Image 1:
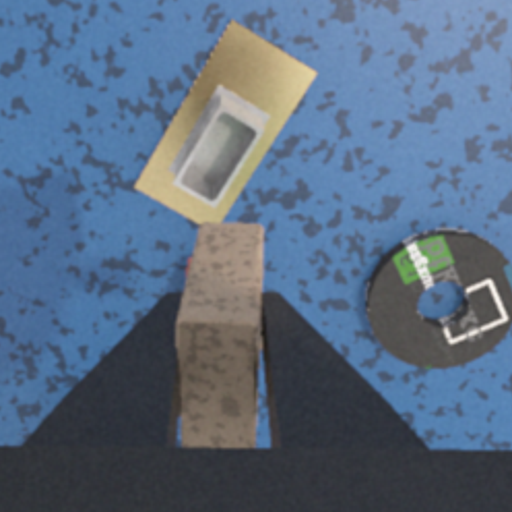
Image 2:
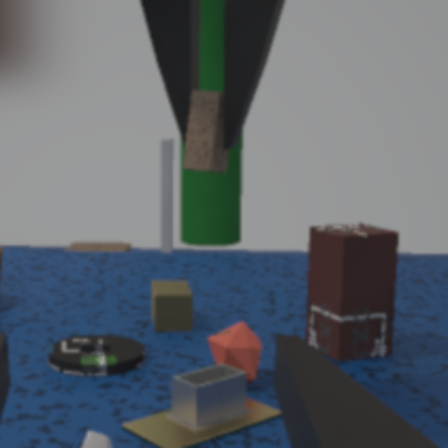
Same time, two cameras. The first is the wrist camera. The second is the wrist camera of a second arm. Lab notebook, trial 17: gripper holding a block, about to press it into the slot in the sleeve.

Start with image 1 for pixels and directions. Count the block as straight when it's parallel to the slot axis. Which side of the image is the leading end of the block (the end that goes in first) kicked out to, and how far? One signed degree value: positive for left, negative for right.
-5°

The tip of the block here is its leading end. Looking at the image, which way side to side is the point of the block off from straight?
Right

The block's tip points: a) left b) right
b

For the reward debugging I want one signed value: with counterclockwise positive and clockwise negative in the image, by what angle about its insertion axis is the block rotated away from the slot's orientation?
31°

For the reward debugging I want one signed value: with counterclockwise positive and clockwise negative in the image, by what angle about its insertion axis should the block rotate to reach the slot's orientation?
-31°

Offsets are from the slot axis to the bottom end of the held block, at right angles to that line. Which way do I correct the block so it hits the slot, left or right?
left

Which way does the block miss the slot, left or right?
right

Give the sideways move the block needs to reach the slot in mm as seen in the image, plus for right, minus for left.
-3.1 mm

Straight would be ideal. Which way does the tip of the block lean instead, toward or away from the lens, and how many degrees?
Toward the lens, 6°
